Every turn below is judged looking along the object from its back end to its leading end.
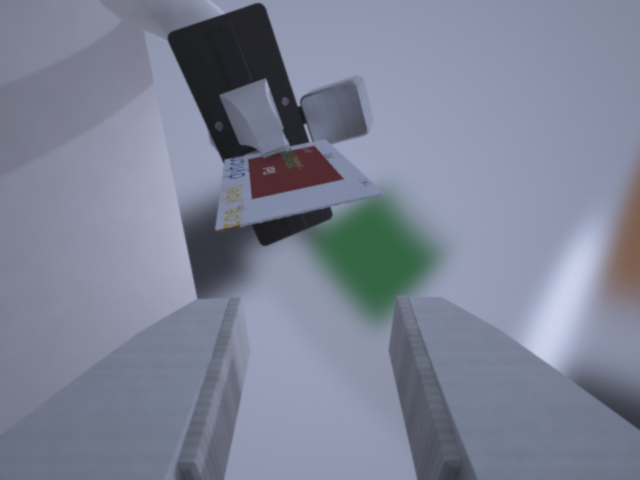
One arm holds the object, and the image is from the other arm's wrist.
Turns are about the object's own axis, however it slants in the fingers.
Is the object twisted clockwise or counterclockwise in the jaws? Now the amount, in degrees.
9° counterclockwise

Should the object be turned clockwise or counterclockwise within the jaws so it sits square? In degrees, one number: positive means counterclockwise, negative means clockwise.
-9
